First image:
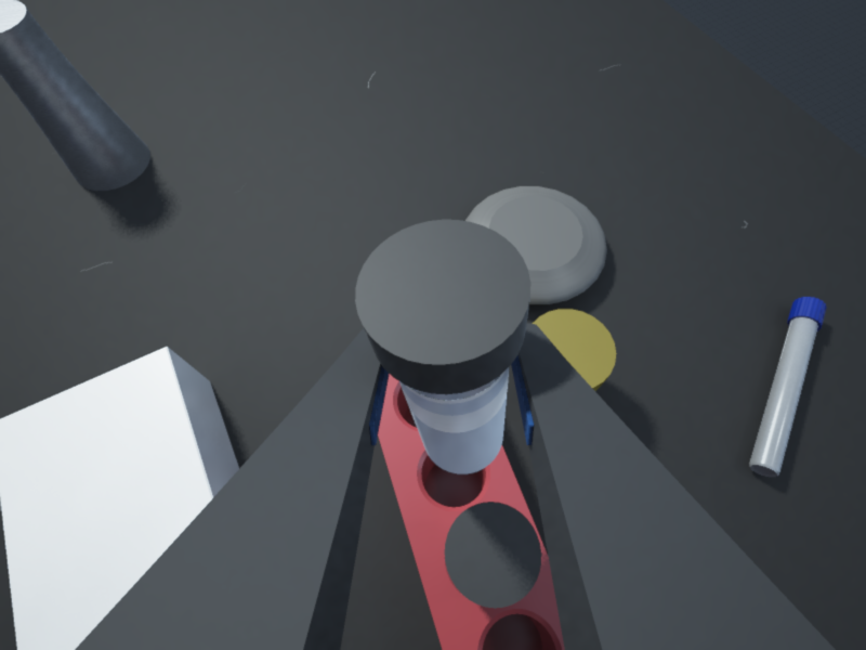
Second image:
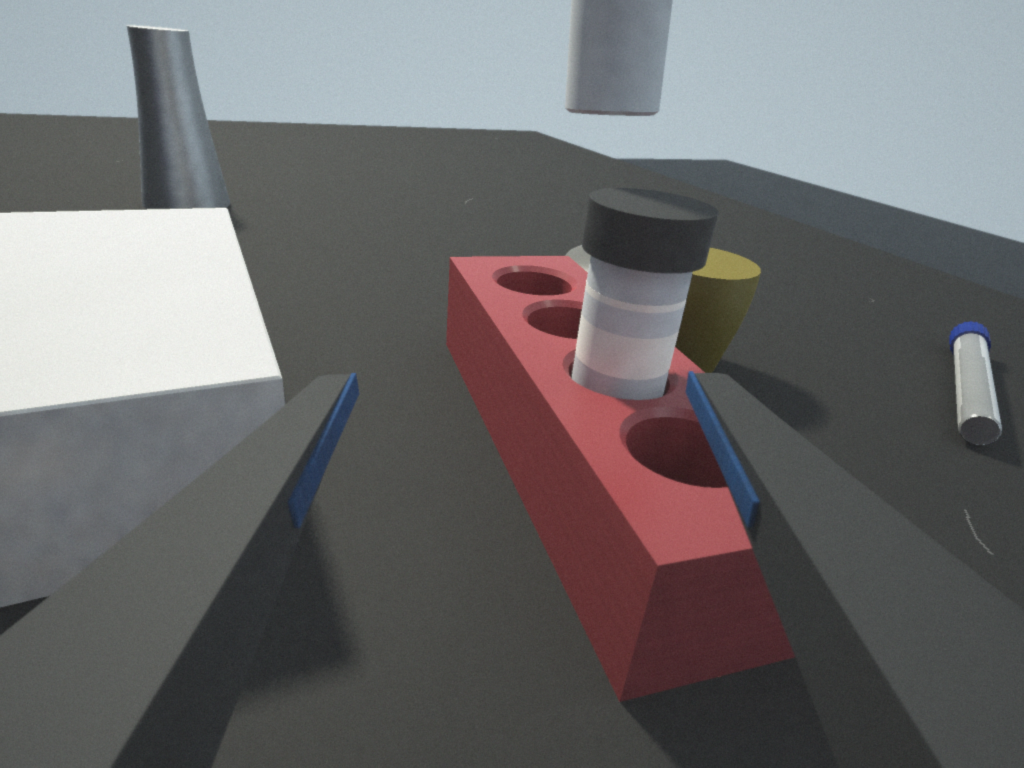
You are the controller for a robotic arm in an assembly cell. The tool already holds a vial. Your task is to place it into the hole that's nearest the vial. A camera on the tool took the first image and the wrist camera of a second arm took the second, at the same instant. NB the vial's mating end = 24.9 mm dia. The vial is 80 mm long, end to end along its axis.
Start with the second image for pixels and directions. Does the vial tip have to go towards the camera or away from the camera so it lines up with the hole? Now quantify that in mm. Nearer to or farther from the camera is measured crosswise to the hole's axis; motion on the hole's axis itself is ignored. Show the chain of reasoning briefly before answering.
Bottom at (611, 113), hole at (571, 318)
Gap along the axis ≈ 59.5 mm
Pushed straight in, it lands at (579, 318)
Its miss has a component of 0.6 px away from the camera
Scale that way ≈ 1.22 px/mm
Offset = 0.6 / 1.22 = 0.5 mm
Answer: Towards, 0.5 mm
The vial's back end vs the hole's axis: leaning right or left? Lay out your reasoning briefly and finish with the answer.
Bottom at (611, 113)
20 mm back along its center line: (619, 27)
If it were straight, that would be at (624, 27)
The difference has a component of 5.5 px left
At about 3.99 px/mm, that's 5.5 / 3.99 = 1.4 mm
Its back end leans asin(1.4 / 20) = 4° that way, so its bottom points right
Answer: Left
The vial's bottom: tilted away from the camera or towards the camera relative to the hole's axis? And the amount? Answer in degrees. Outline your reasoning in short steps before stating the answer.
If it were straight, the vial would be seen about 85° from end-on
It's seen about 88° from end-on
Its back end leans 88 - 85 = 3° away from the camera, so its bottom points towards the camera
Answer: Towards, 3°
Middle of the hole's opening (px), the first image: (453, 472)
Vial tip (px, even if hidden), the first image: (462, 434)
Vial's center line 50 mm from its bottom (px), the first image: (452, 362)
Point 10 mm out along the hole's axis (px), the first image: (453, 467)
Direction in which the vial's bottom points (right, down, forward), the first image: [0.08, 0.50, 0.86]
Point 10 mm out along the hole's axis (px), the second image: (575, 288)
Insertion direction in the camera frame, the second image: [-0.09, 0.87, 0.49]
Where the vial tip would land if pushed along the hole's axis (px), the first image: (459, 472)
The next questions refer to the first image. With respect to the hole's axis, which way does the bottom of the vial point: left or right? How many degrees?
Right, 4°
